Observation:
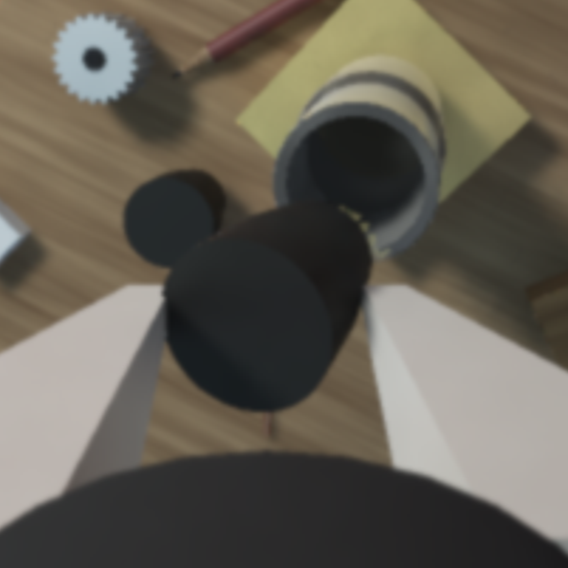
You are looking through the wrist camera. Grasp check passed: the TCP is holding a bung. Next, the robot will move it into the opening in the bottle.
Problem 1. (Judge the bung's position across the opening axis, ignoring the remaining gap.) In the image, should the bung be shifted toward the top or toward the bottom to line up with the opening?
Toward the top
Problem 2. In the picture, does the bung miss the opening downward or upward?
It misses downward in the picture.
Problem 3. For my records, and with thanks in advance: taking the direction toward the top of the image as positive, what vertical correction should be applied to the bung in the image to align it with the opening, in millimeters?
+11.9 mm
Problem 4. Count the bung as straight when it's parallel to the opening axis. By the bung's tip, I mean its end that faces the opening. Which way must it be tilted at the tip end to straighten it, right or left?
left
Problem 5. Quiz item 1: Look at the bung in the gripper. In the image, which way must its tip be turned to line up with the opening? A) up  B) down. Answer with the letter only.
B
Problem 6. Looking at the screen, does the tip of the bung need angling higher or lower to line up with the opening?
Lower
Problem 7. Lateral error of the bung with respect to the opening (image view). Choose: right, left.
Left
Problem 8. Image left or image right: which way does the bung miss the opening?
Image left
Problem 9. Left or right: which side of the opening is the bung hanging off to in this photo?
left
